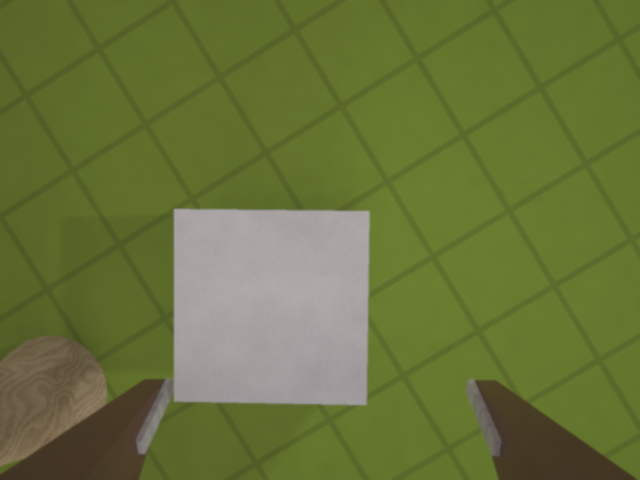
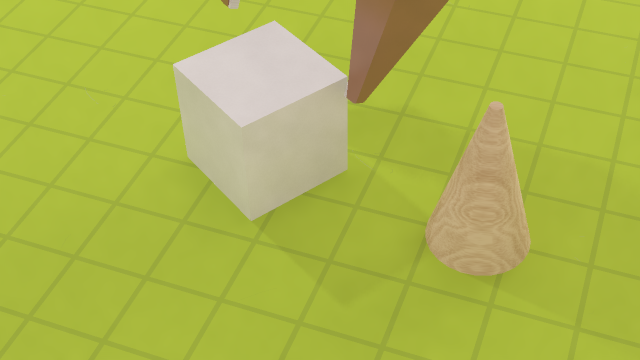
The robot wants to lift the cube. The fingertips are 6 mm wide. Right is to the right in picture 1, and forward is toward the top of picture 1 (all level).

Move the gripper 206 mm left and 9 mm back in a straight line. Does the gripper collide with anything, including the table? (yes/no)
yes
